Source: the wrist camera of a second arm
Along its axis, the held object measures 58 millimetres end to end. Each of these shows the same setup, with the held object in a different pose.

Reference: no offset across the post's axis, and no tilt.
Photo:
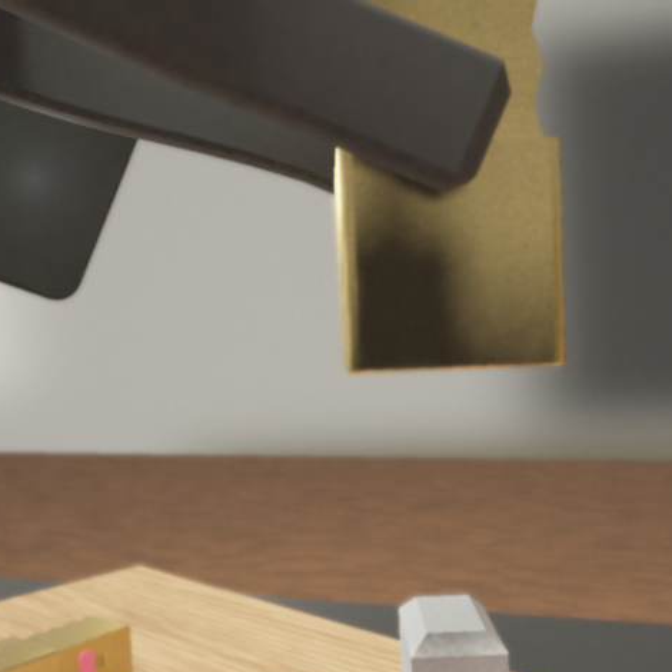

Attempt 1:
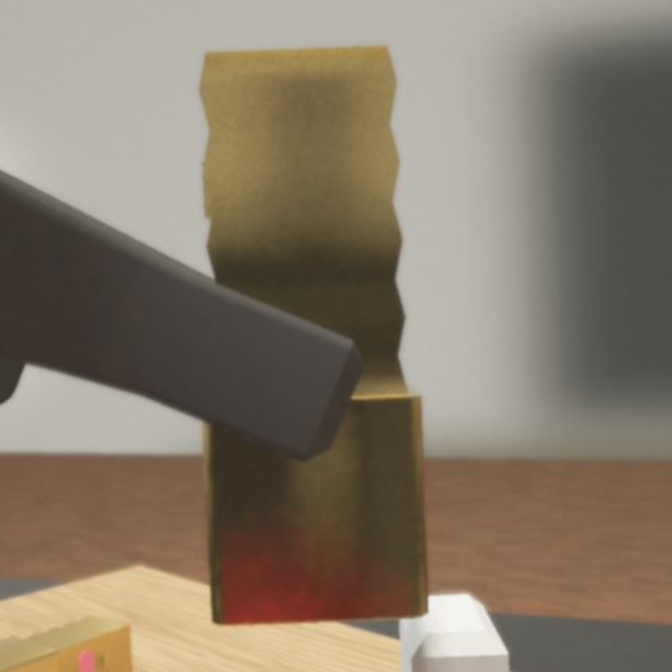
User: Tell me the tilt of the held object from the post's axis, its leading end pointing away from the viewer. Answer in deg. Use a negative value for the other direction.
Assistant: 0
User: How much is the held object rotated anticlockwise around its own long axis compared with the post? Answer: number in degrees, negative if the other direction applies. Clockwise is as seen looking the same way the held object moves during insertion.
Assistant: 1
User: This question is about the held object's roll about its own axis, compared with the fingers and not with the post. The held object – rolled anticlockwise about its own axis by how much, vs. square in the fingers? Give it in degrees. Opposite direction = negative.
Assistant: 0
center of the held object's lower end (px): [319, 582]
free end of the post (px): [448, 612]

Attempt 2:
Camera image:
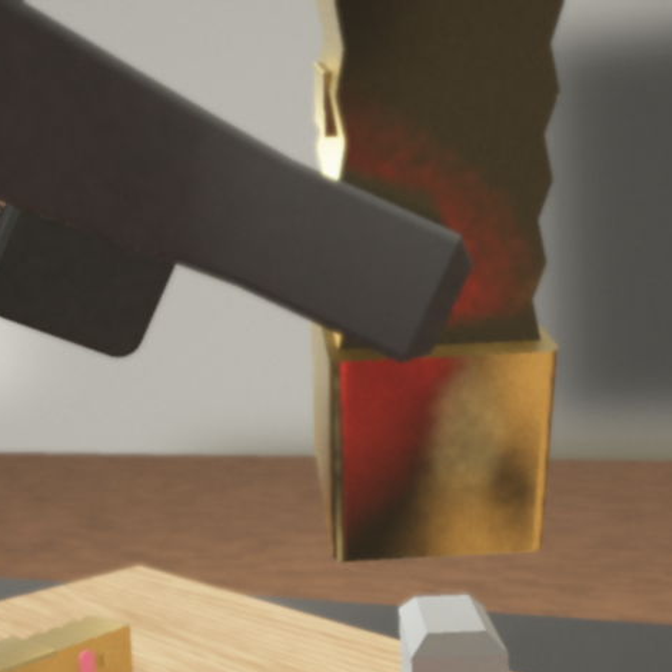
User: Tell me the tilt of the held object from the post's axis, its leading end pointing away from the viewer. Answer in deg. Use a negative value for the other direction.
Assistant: 19
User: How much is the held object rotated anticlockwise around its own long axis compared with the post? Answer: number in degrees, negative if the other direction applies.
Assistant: 4
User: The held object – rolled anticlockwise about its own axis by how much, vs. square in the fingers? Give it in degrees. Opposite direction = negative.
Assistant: 12
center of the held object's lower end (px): [416, 489]
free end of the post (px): [448, 612]

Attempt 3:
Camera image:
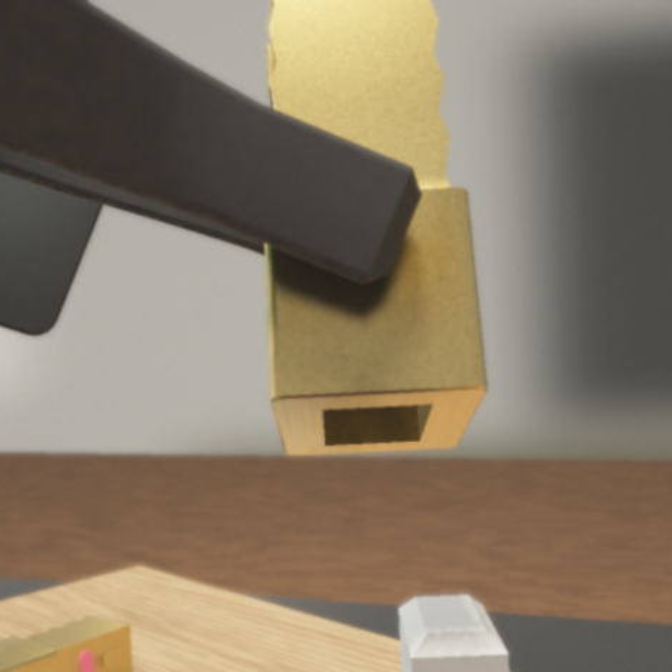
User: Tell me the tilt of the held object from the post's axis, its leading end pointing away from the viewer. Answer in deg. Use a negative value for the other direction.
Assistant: -20
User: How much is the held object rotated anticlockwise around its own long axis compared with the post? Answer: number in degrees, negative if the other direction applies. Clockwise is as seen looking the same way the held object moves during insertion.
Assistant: 0
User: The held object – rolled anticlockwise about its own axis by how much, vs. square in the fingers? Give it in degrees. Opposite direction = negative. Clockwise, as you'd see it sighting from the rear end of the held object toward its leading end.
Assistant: 0
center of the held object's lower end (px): [374, 426]
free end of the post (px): [448, 612]

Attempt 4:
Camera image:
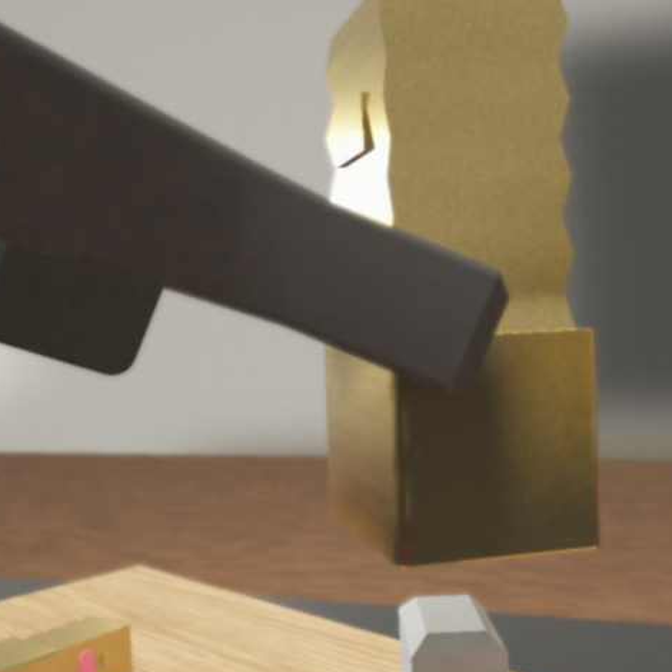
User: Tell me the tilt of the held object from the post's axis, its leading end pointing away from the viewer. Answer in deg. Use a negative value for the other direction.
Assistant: 0
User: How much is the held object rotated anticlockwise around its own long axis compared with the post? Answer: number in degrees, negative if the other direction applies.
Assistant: 14
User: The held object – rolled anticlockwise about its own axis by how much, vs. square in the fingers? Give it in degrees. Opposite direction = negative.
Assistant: 19
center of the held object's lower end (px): [452, 528]
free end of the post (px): [448, 612]

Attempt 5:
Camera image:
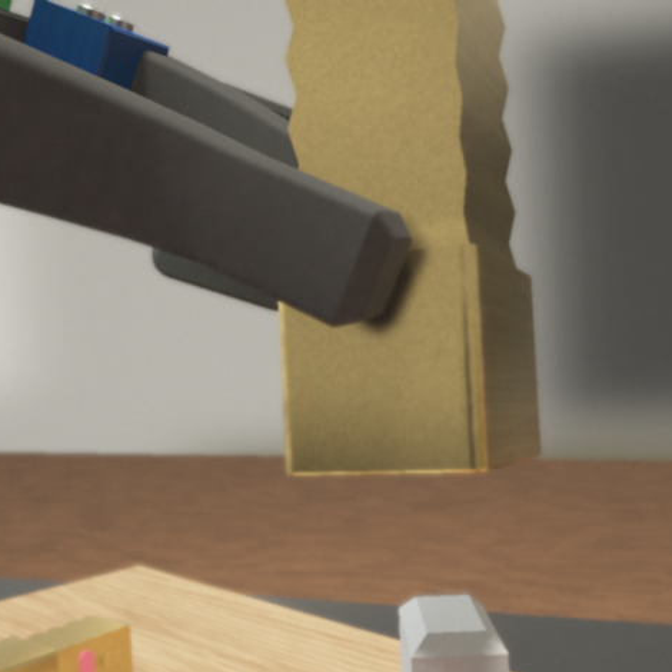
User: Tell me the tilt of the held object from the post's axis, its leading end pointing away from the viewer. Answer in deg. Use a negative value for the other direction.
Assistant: -6
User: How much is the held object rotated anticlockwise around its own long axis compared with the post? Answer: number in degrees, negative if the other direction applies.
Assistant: -24
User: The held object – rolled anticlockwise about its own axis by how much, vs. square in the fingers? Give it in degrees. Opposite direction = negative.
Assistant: 0
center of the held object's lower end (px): [422, 465]
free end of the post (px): [448, 612]

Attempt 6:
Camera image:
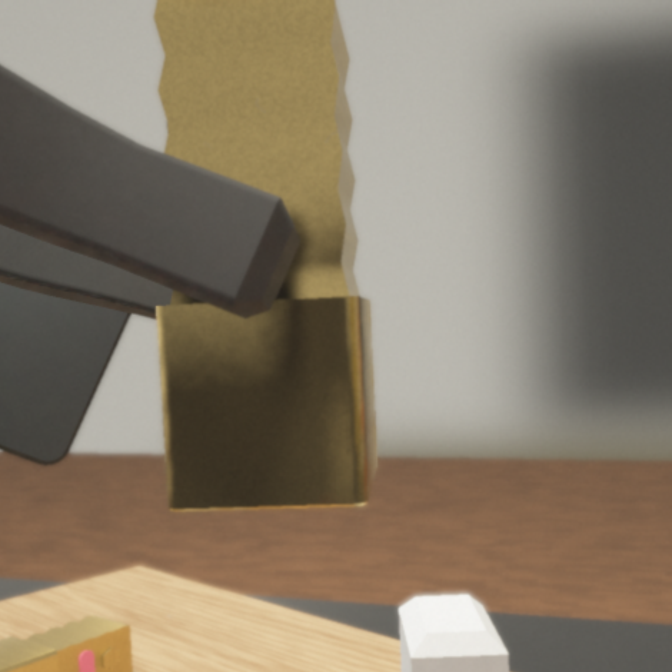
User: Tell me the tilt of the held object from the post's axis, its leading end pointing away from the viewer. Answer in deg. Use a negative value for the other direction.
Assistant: 0
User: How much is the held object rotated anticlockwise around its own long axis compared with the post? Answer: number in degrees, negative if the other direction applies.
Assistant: -5
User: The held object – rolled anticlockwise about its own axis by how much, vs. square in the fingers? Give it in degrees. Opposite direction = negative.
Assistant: 0
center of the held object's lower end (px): [283, 485]
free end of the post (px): [448, 612]

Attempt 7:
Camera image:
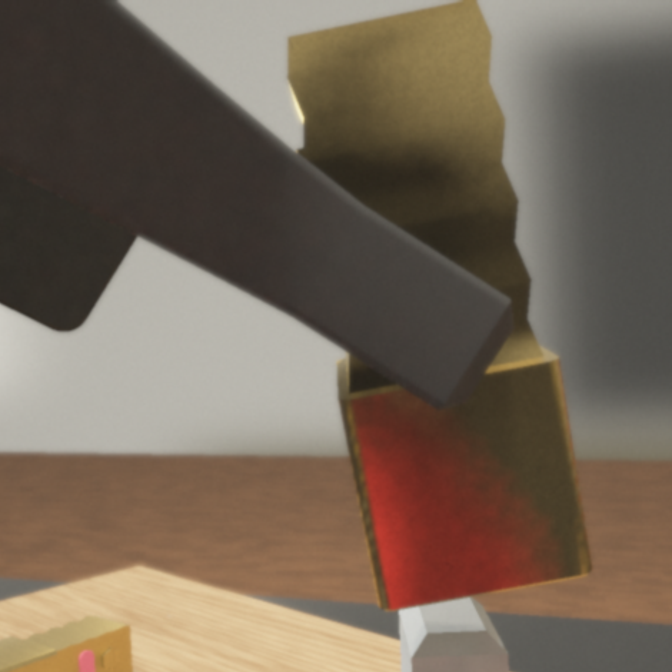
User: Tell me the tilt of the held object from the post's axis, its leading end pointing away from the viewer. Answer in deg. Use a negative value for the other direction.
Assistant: 6
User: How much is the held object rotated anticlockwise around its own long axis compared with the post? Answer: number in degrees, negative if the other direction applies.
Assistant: -1
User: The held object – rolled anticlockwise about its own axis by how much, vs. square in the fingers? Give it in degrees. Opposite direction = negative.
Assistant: 0
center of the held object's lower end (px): [467, 546]
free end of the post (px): [448, 612]
